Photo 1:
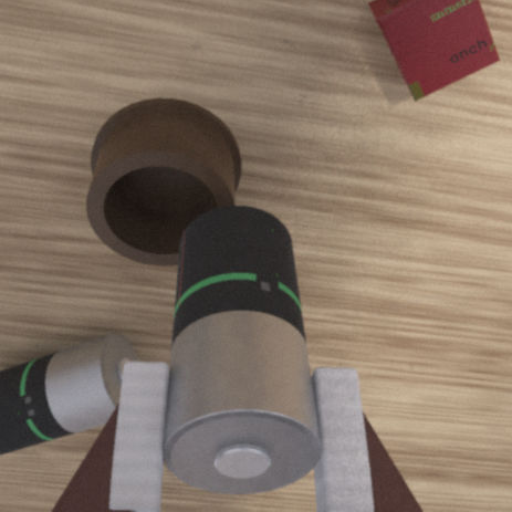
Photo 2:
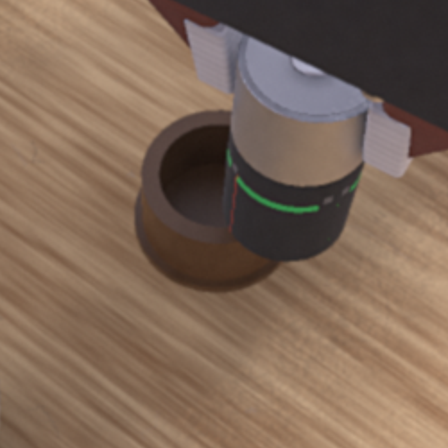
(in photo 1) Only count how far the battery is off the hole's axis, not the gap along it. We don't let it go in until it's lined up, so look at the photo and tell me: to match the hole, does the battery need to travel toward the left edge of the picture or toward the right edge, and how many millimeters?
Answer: Toward the left edge, 17.7 mm

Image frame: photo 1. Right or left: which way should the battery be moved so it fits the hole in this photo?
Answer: left

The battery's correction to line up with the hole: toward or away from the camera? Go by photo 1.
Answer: Toward

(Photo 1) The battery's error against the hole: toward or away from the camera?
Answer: Away

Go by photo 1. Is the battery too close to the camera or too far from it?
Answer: Too far
